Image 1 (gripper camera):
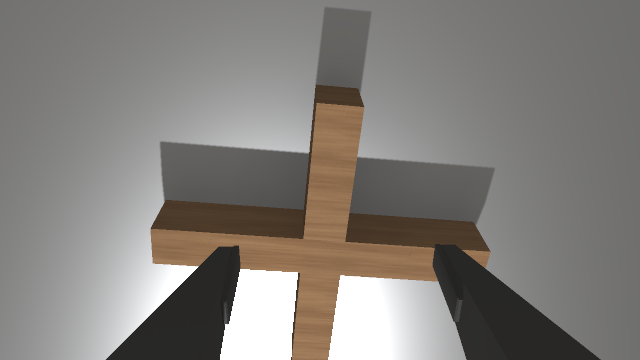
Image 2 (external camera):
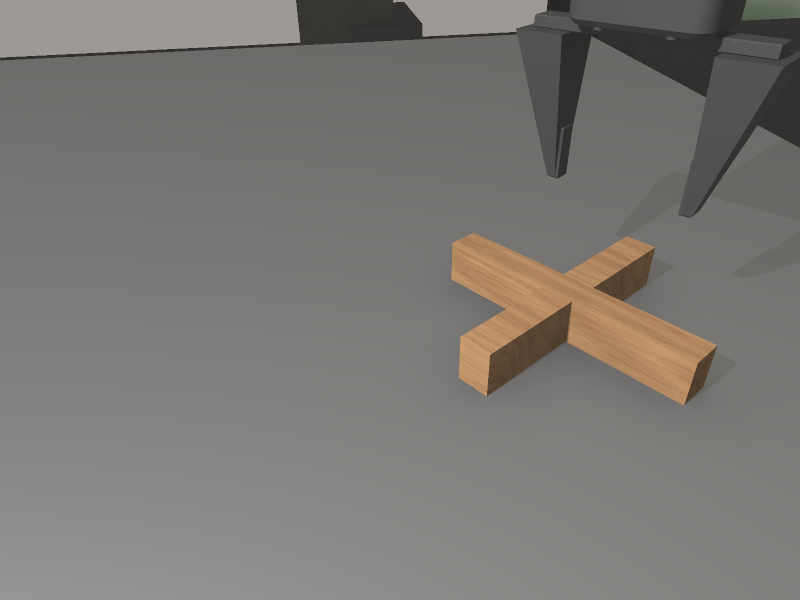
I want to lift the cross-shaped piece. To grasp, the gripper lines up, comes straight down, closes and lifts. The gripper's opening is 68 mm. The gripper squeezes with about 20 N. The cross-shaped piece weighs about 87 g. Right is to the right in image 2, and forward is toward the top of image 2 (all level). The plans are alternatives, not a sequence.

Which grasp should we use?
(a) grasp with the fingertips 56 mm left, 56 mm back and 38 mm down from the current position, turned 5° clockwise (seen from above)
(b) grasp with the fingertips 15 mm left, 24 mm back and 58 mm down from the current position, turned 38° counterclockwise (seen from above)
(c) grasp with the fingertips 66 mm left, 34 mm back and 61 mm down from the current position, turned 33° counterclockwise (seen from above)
(b)

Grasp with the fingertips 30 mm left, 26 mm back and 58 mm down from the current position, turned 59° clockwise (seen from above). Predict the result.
It's held firmly, and lifts cleanly.

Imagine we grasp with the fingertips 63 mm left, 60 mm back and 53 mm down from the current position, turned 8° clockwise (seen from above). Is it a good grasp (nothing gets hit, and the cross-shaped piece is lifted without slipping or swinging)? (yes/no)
yes

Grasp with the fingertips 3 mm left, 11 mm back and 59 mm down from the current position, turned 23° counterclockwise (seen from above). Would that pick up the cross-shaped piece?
No

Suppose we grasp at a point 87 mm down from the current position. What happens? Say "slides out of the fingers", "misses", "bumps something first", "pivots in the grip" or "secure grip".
bumps something first

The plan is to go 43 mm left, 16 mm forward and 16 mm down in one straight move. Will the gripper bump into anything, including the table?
No

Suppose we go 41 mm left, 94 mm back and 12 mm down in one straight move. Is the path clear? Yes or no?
Yes

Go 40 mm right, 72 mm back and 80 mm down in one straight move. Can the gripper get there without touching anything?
No.

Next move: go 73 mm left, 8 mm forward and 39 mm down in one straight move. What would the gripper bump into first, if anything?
Nothing
